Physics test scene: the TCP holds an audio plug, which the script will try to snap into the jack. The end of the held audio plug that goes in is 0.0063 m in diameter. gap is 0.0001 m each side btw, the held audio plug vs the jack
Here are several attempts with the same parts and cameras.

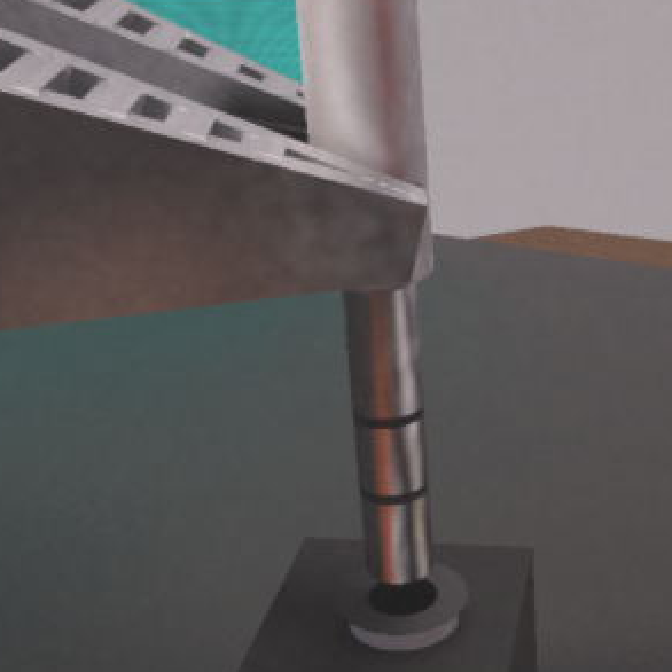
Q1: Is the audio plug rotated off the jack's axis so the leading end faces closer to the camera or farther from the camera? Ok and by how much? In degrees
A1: 0.3° farther
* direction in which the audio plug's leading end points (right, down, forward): [0.07, 0.94, 0.34]

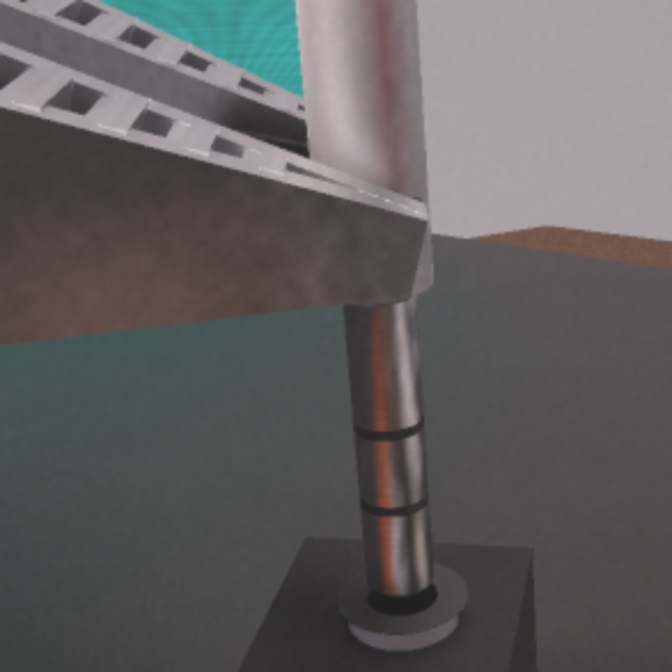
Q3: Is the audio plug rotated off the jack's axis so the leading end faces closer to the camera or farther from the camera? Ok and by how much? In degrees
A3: 0.0°
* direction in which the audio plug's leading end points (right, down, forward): [0.07, 0.94, 0.34]

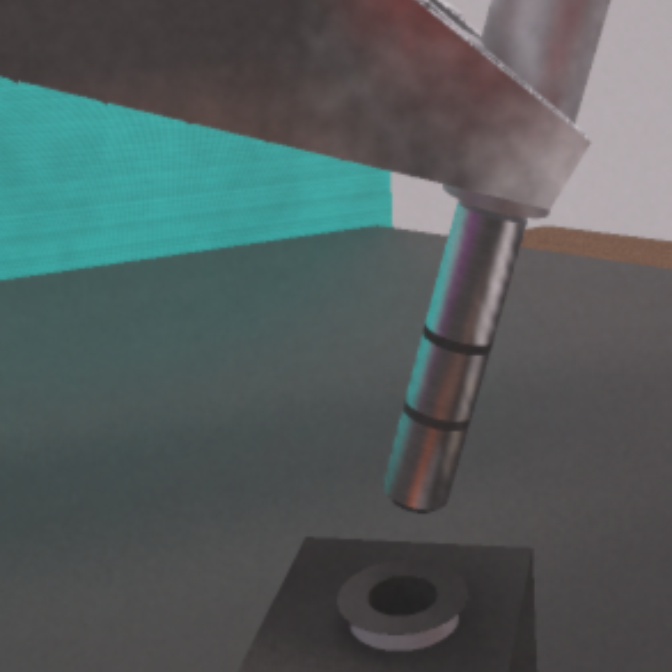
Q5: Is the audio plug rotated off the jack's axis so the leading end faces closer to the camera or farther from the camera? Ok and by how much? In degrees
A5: 1.5° closer
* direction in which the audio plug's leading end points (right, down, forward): [-0.24, 0.93, 0.29]

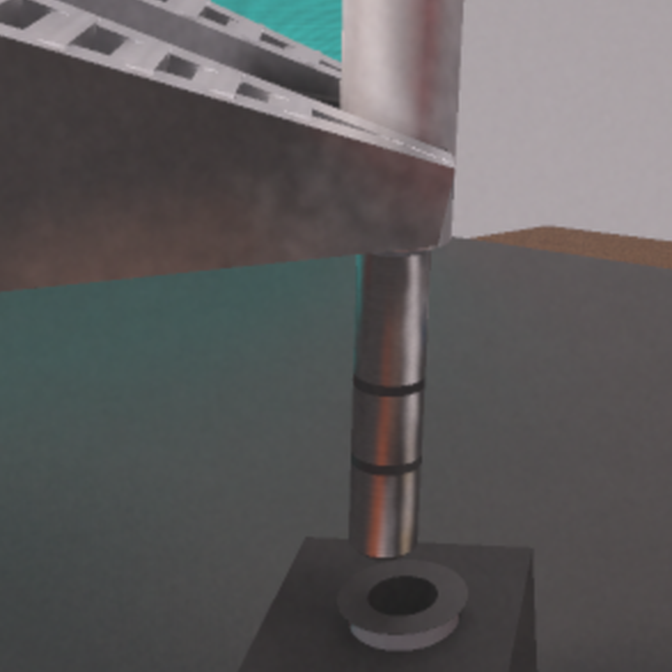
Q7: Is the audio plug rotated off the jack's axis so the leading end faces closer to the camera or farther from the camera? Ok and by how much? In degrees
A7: 0.8° closer
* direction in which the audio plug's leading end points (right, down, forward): [-0.04, 0.95, 0.32]

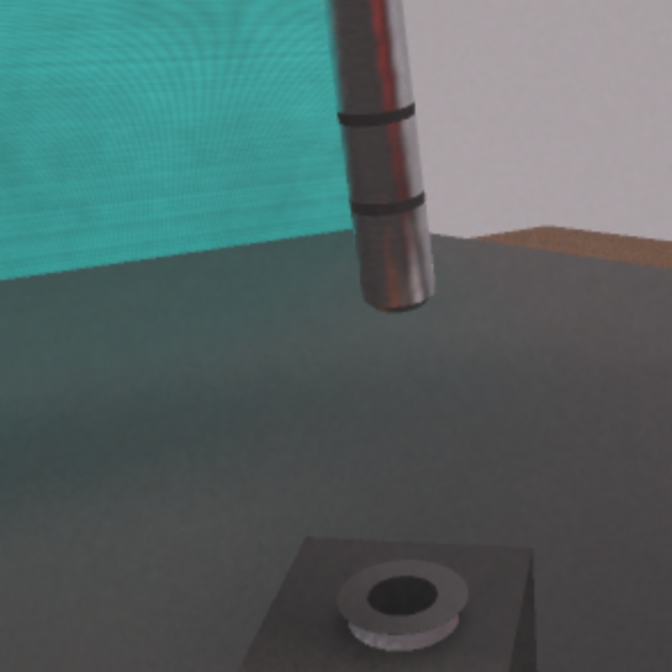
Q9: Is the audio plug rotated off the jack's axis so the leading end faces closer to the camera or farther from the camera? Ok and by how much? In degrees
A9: 0.9° farther
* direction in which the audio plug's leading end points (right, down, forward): [0.11, 0.93, 0.35]

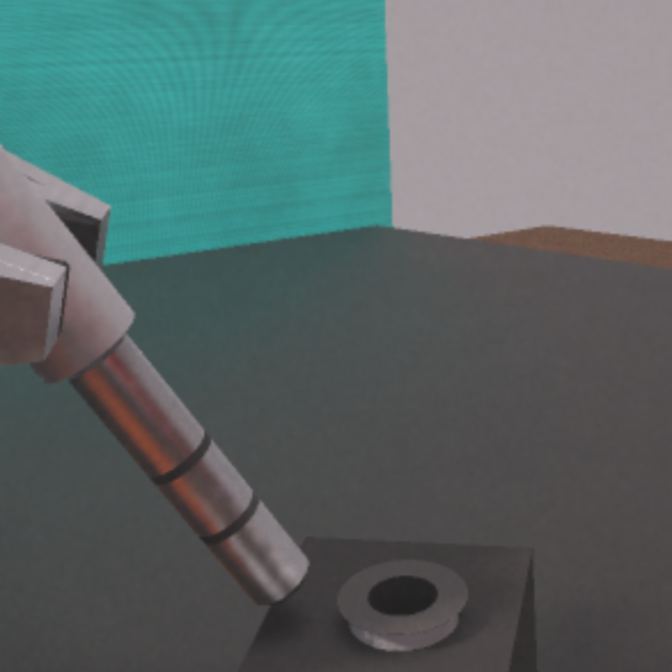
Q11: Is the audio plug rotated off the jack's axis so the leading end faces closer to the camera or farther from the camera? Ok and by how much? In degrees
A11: 1.2° farther
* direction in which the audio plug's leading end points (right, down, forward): [0.53, 0.77, 0.35]

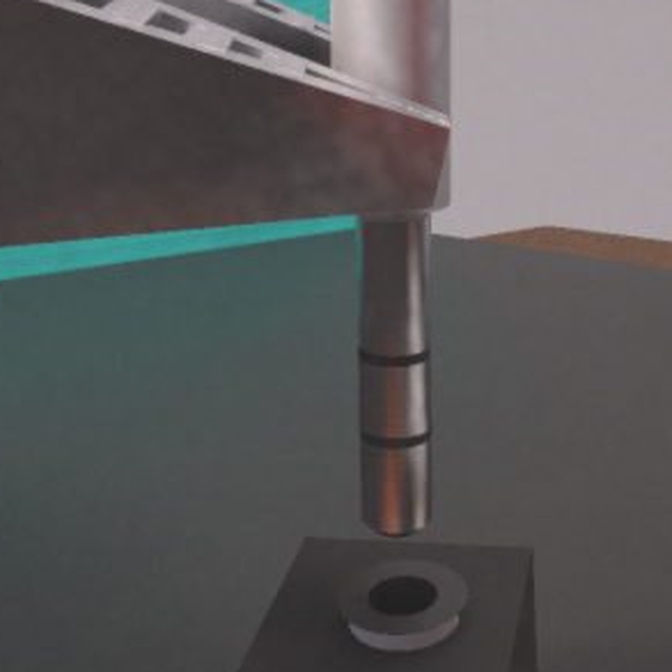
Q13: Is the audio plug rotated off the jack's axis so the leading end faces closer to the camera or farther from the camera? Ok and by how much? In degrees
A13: 2.3° closer
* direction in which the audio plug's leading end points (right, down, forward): [0.01, 0.96, 0.30]

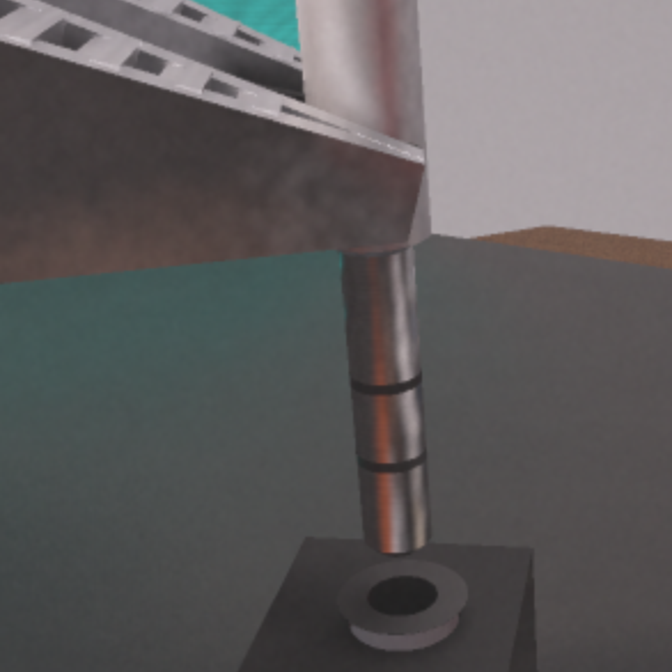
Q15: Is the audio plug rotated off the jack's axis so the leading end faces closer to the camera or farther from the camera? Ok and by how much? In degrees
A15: 0.0°
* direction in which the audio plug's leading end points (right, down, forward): [0.07, 0.94, 0.34]
